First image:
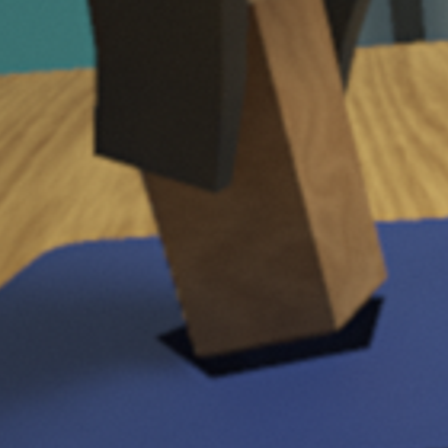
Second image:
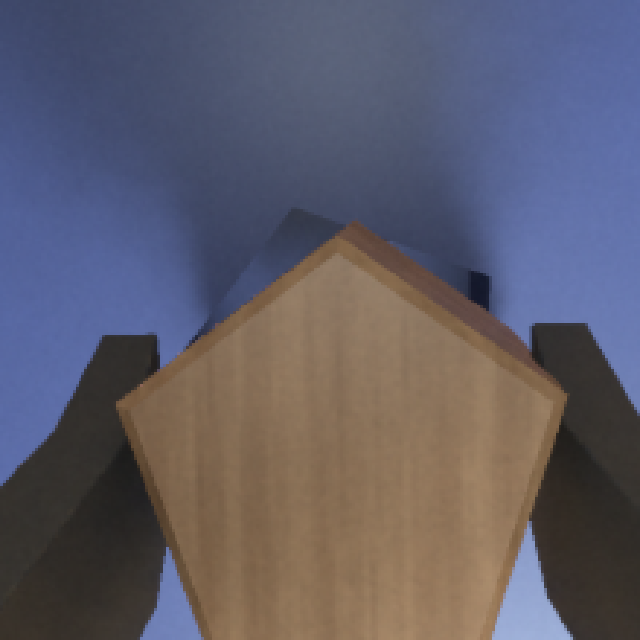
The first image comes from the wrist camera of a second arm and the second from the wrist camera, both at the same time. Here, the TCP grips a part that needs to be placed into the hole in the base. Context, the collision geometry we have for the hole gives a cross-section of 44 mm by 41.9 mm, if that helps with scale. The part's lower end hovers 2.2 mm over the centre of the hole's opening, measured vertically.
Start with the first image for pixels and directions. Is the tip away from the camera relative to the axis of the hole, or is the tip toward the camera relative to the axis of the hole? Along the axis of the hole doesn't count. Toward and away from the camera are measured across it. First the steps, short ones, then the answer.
The first image: tip at (283, 313), hole at (278, 328)
The second image: tip at (358, 379), hole at (344, 374)
Let g be the gap along the axis, d the offset away from the first image's camera, and s the offset to the right in the first image
s ≈ 1.2 mm
In the first image it looks 2.6 mm out along the axis: 0.93 g + 0.35 d = 2.6
In the second image it looks 1.9 mm across the axis (right is positive): 0.86 d + 0.5 s = 1.9
Solving: g = 2.2 mm, d = 1.5 mm
Answer: Away
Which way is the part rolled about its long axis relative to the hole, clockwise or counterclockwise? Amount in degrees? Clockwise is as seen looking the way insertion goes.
15 degrees clockwise
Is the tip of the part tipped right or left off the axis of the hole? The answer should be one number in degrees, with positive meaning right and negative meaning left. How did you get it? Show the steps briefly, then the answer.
Tip at (283, 313)
30 mm back along its center line: (241, 163)
If it were straight, that would be at (260, 161)
The difference has a component of 18.7 px left
At about 5.77 px/mm, that's 18.7 / 5.77 = 3.2 mm
Its back end leans asin(3.2 / 30) = 6° that way, so its tip points right
Answer: 6
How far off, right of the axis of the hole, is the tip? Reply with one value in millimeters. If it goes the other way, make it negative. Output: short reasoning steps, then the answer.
Tip at (283, 313), hole at (278, 328)
Gap along the axis ≈ 2.2 mm
Pushed straight in, it lands at (284, 324)
Its miss has a component of 6.5 px right
Scale that way ≈ 5.49 px/mm
Offset = 6.5 / 5.49 = 1.2 mm
Answer: 1.2
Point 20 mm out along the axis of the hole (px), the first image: (263, 228)
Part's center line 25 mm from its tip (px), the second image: (353, 410)
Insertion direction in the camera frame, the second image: [-0.01, -0.19, 0.98]
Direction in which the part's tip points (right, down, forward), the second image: [0.02, -0.09, 1.00]
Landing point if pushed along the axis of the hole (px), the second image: (358, 375)
